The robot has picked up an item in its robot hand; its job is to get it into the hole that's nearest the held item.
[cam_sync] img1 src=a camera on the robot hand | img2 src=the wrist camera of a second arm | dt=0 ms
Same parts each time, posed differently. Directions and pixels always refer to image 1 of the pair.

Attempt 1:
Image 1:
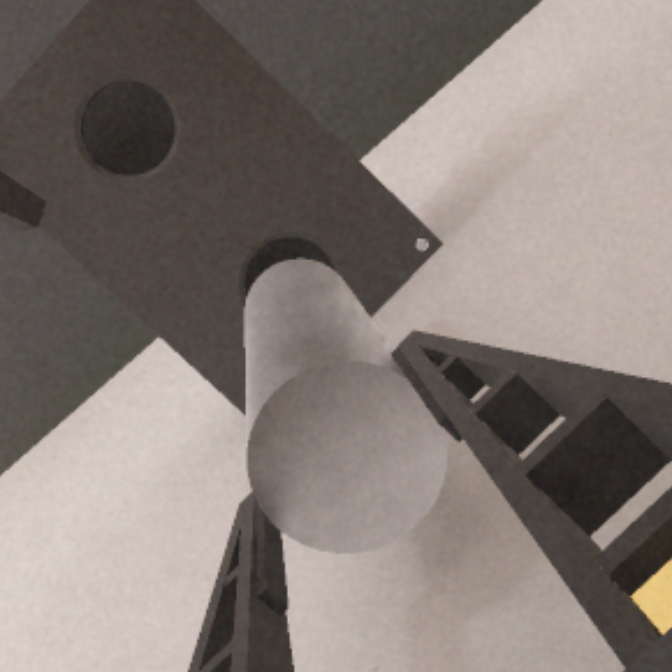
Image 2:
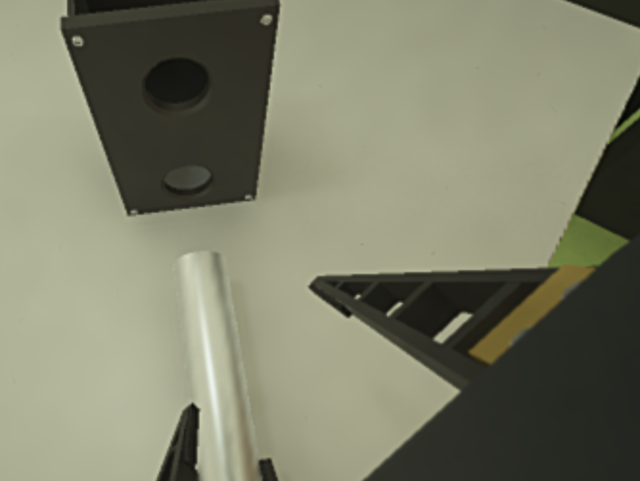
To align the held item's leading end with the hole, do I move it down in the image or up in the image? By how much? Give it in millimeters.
Up, 0.1 mm

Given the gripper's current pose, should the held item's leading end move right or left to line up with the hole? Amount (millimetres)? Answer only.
Left, 0.1 mm

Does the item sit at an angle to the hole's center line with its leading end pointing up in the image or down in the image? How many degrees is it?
0 deg

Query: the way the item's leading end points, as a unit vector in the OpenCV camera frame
[0.00, -0.17, 0.99]

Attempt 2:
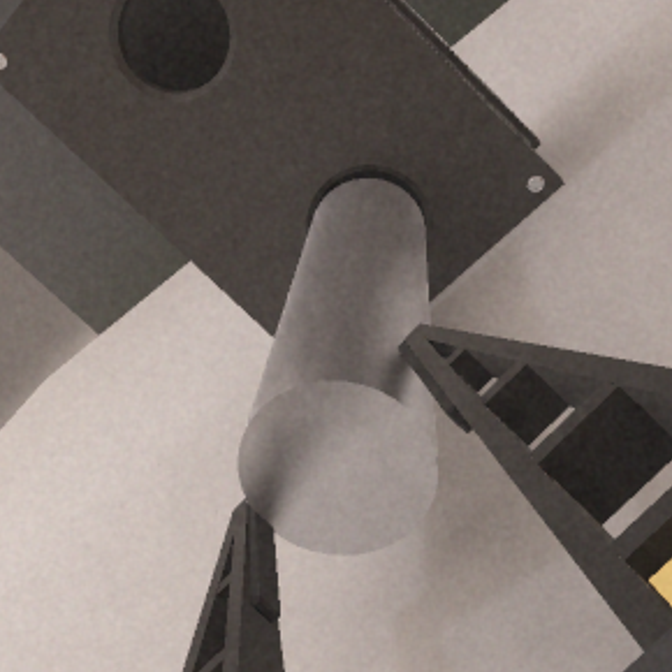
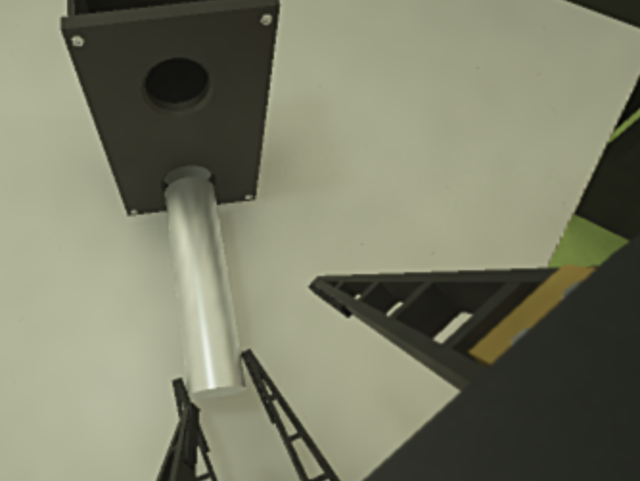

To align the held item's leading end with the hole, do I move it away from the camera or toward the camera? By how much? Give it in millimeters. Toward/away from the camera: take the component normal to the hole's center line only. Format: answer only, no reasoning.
Toward, 0.1 mm

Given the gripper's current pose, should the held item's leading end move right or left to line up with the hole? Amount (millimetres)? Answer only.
Right, 0.1 mm

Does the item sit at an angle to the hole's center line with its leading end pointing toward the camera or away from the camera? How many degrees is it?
0 deg

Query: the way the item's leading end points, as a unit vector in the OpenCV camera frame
[0.16, -0.36, 0.92]

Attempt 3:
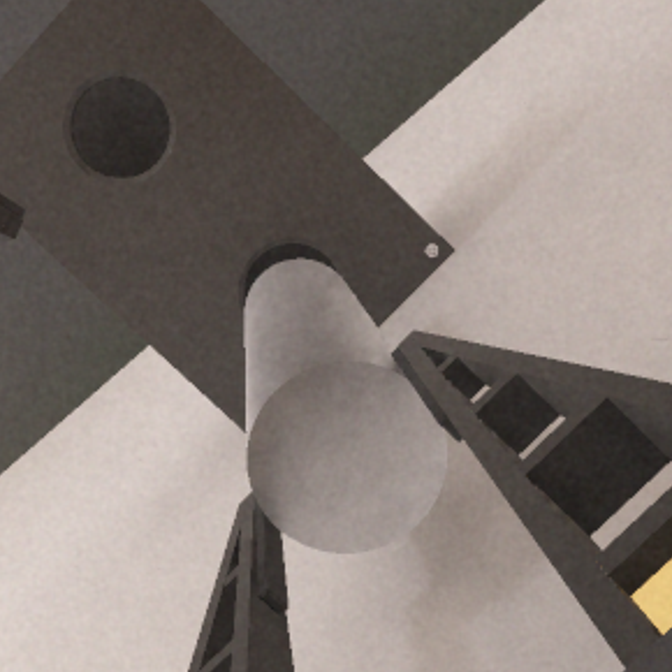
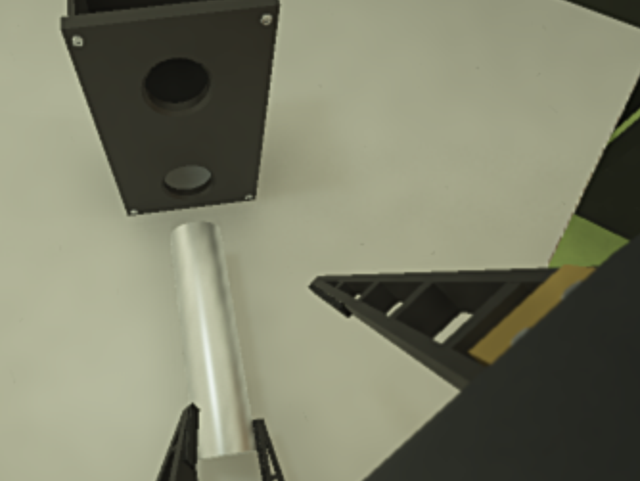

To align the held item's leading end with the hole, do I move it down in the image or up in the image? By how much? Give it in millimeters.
0.0 mm

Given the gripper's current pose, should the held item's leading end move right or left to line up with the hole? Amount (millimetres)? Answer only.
0.0 mm

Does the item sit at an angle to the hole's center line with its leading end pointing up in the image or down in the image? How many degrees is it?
0 deg

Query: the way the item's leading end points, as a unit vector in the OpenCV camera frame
[0.00, -0.17, 0.99]
